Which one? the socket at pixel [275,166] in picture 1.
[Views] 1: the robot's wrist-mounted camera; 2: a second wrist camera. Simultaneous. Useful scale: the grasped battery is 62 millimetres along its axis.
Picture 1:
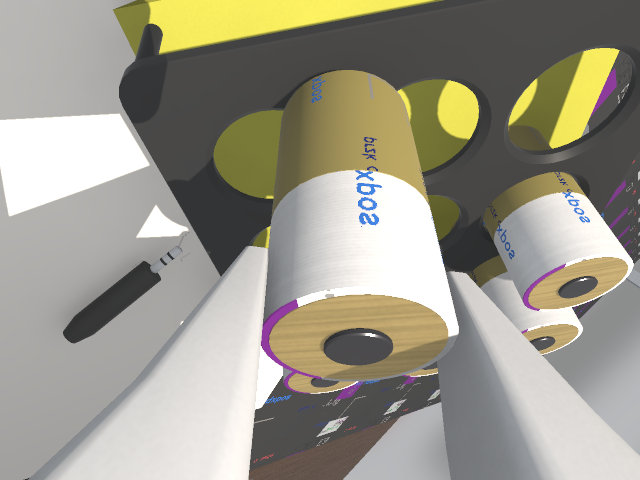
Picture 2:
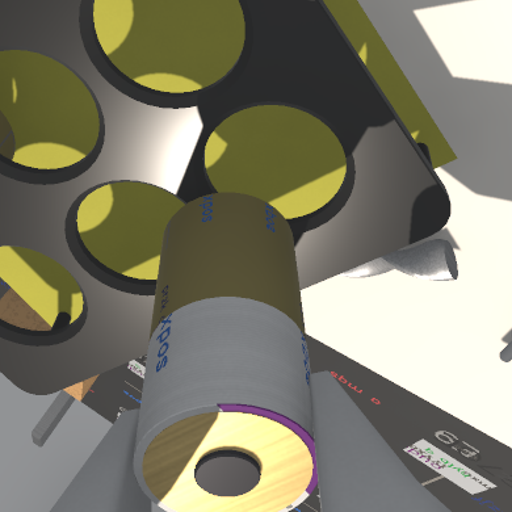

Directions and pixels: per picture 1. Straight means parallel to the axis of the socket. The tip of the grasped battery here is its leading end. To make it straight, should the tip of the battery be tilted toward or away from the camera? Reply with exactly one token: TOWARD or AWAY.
TOWARD
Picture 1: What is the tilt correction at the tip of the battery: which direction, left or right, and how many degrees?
Left, 7°
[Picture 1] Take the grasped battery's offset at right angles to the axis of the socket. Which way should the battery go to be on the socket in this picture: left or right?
left
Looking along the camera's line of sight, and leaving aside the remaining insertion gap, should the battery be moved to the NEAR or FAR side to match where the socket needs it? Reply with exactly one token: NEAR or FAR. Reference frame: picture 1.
FAR
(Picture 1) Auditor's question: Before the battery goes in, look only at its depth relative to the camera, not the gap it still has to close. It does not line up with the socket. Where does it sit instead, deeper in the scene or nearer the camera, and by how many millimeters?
Nearer the camera, 11.4 mm
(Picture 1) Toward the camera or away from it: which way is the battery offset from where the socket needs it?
Toward
